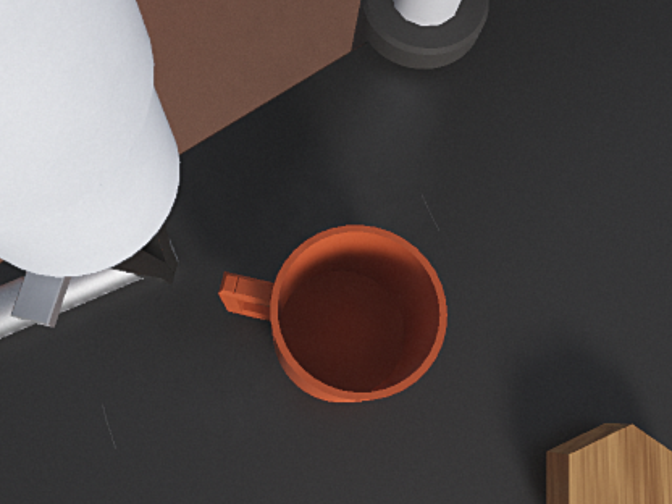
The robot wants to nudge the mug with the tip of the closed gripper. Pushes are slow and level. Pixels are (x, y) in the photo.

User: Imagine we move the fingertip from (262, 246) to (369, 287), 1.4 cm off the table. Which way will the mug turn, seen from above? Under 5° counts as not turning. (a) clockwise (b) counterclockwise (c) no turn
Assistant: a
